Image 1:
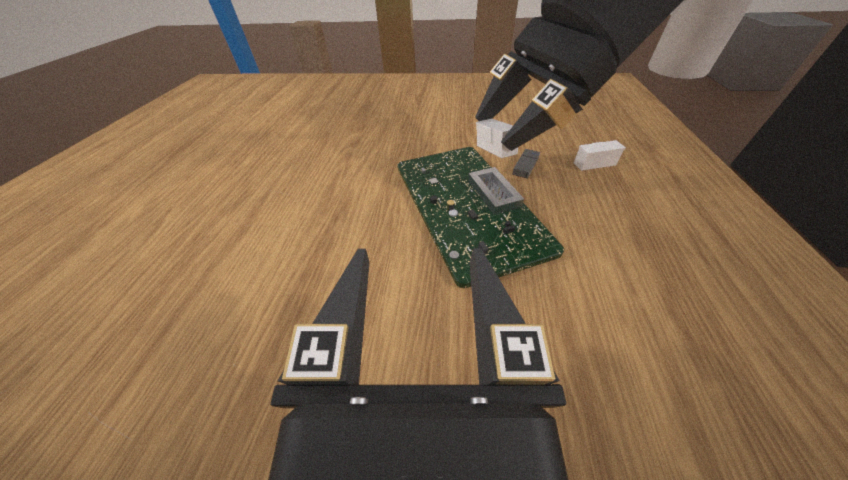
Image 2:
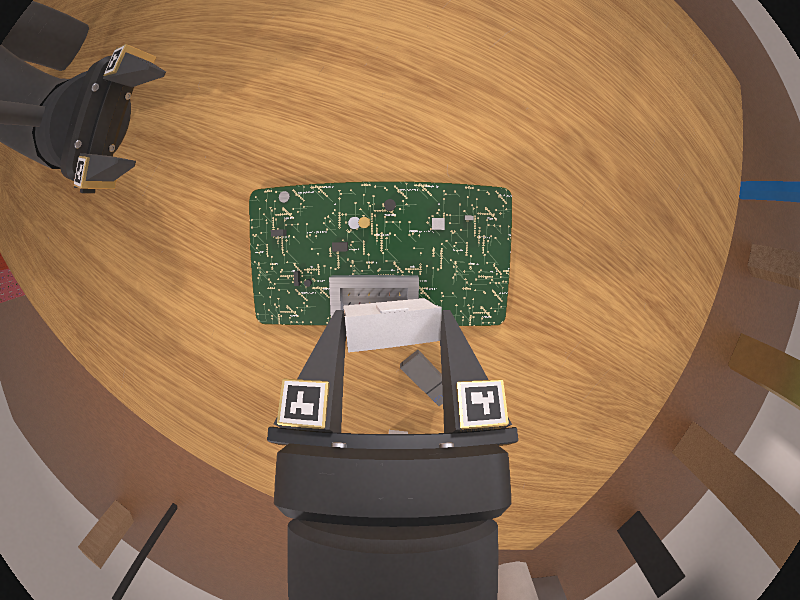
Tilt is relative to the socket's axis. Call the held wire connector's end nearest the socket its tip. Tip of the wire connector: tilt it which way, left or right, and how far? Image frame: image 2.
13° to the right
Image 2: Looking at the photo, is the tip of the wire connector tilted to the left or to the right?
To the left.
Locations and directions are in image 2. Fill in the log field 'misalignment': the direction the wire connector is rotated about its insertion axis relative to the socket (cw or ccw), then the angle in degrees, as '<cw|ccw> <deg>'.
ccw 2
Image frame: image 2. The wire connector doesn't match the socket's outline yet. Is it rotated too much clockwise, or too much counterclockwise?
It's rotated too much counterclockwise.
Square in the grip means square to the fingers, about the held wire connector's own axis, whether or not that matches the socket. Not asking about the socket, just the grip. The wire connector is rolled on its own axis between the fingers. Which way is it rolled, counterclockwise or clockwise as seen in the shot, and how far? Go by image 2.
Counterclockwise, 3°
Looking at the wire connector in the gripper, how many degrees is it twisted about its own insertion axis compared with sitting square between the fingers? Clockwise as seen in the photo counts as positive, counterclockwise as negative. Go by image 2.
-3°
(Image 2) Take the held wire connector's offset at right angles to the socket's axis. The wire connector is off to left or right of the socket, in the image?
Right
